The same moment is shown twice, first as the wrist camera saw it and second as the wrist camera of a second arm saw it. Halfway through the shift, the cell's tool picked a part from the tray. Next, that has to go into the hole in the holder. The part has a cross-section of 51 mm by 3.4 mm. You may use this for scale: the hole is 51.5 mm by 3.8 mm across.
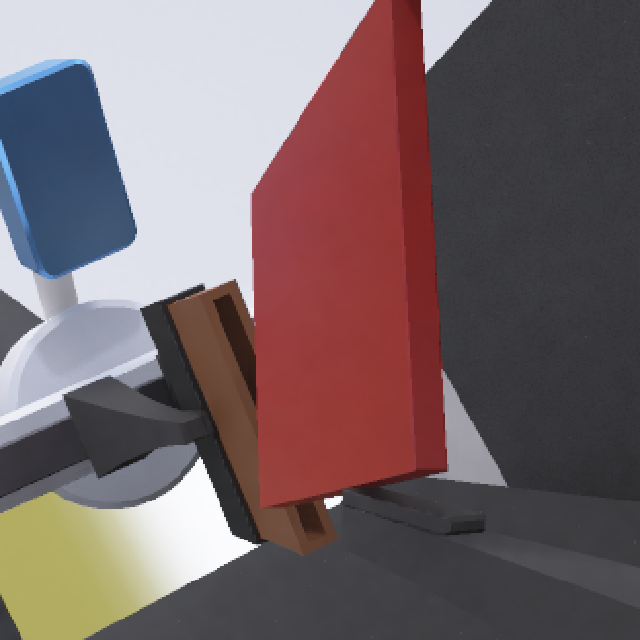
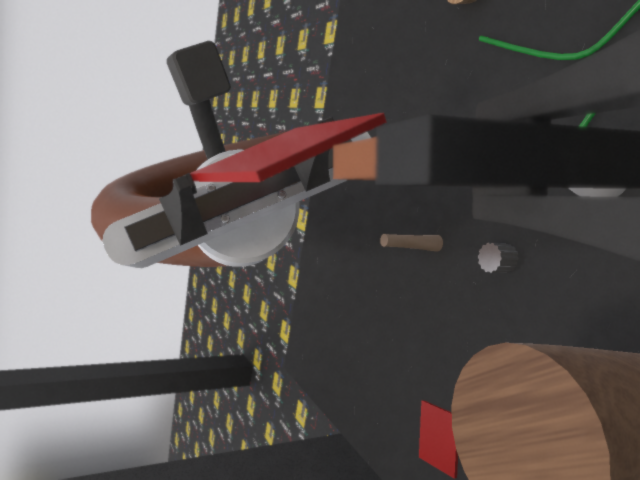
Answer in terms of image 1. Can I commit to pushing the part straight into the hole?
No. Swing the part's tail end 10° toward the bottom of the picture and 5° to the far side, pivoting on its leading end. Roll it 24° counterclockwise, as seen from its tail end. Shift the part 12 mm toward the bottom of the picture and 13 mm to the far side. Then push it straight in.
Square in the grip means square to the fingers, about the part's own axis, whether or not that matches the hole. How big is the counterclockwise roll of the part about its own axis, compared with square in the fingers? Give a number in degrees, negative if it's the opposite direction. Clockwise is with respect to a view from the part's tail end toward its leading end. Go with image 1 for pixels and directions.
0
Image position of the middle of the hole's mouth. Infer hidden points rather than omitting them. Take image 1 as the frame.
(270, 419)
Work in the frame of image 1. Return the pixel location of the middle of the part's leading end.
(265, 348)
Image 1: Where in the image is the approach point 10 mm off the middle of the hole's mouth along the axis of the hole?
(289, 420)
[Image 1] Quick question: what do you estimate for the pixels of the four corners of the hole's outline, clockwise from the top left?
(212, 300), (230, 292), (326, 534), (309, 542)
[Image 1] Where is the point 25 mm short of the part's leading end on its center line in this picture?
(313, 306)
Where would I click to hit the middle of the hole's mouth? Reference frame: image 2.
(431, 165)
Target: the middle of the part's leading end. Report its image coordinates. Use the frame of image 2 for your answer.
(326, 144)
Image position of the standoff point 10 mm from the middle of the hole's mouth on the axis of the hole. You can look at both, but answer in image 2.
(411, 167)
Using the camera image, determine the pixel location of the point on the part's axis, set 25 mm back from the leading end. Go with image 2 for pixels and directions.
(287, 149)
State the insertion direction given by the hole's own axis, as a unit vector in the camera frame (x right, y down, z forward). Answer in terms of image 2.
[0.36, 0.10, -0.93]
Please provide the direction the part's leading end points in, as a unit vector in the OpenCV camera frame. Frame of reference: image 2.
[0.54, 0.10, -0.83]
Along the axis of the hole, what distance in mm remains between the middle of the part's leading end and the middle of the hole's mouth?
33 mm
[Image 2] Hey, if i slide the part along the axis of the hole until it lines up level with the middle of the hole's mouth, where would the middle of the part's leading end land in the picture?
(376, 134)
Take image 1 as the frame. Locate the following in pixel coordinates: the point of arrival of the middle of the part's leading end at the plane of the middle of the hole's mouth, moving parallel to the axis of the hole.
(205, 356)
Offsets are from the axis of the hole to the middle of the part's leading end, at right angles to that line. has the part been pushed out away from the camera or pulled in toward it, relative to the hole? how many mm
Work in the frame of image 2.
pulled in toward the camera, 15 mm
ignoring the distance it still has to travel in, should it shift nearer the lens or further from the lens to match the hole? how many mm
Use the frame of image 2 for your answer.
further from the lens, 15 mm
